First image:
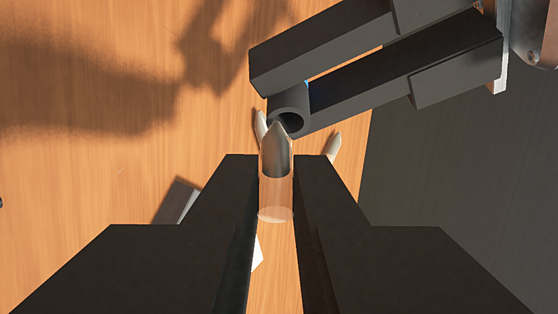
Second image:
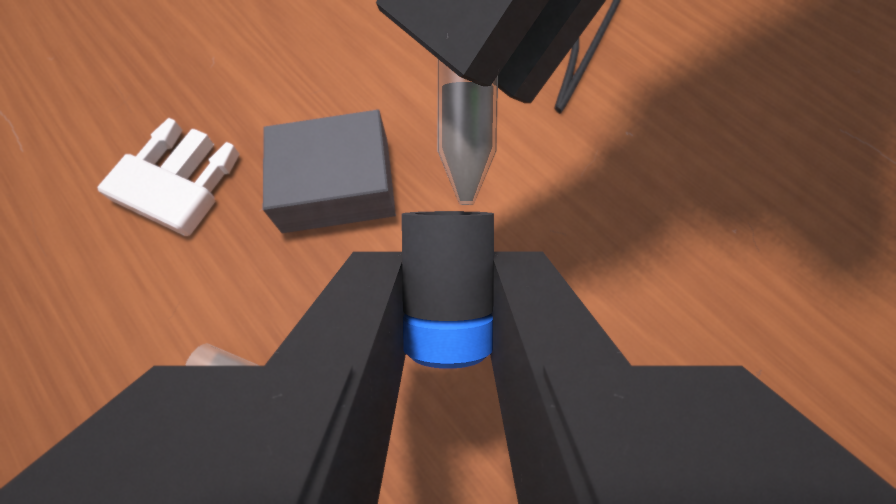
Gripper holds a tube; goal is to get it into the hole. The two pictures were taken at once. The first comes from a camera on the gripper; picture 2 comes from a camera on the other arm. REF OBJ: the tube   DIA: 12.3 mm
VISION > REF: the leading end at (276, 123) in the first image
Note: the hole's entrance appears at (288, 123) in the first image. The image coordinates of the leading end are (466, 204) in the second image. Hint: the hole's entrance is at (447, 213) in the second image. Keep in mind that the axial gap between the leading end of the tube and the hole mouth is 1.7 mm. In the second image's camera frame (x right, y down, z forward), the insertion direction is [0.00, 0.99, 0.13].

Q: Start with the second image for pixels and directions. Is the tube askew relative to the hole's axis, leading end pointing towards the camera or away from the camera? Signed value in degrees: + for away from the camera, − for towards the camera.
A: 1

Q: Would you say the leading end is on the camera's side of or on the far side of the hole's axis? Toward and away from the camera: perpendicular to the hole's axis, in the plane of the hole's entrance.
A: far side
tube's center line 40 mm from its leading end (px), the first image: (275, 208)
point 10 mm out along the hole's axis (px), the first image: (288, 141)
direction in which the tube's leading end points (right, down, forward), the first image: [0.00, -0.79, 0.61]
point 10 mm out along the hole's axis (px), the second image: (447, 163)
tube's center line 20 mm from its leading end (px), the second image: (467, 106)
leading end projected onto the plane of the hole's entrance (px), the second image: (466, 212)
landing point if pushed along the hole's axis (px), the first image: (276, 120)
